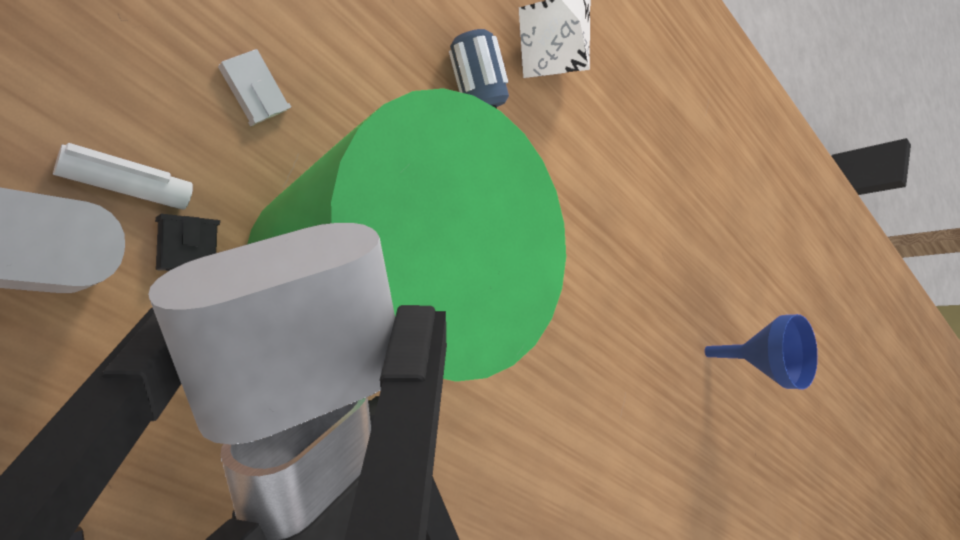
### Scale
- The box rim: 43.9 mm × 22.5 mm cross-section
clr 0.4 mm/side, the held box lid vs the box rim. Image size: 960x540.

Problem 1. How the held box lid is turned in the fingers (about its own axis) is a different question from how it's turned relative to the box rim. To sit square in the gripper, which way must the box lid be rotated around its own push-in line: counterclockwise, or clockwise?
It must be rotated clockwise, by 30 degrees.
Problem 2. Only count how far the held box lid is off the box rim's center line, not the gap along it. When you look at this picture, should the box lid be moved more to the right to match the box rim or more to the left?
left
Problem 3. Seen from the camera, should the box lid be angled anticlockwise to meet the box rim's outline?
Yes
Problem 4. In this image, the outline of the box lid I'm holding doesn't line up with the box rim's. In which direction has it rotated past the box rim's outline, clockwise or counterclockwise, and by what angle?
Clockwise, 30°.
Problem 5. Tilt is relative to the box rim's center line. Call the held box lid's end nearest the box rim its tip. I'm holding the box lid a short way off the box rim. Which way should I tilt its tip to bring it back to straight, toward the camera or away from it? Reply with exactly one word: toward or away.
away
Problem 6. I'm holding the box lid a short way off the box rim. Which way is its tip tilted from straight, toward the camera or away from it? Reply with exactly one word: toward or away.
toward
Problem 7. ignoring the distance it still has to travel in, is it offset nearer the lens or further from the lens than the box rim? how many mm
nearer the lens, 12.3 mm
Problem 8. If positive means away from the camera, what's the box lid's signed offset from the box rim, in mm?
-12.3 mm
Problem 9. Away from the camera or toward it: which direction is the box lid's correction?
Away from the camera.
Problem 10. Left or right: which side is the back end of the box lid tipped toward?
Left
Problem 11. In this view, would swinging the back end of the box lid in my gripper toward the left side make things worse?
Yes
